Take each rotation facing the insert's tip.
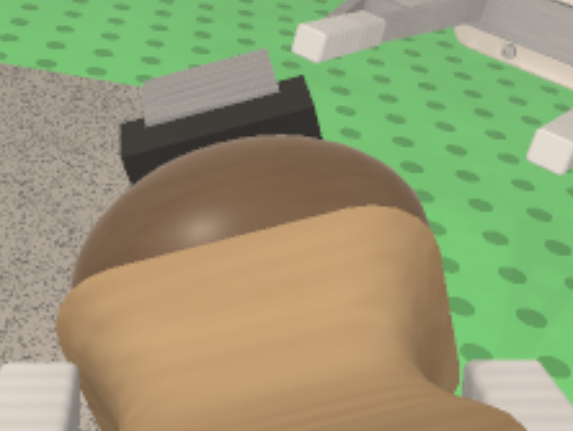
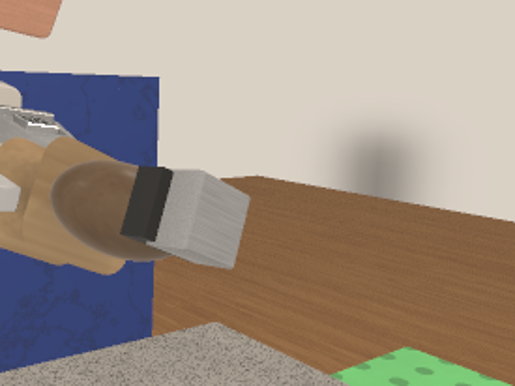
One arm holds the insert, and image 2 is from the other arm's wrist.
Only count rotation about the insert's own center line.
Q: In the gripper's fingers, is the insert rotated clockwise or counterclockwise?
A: Clockwise
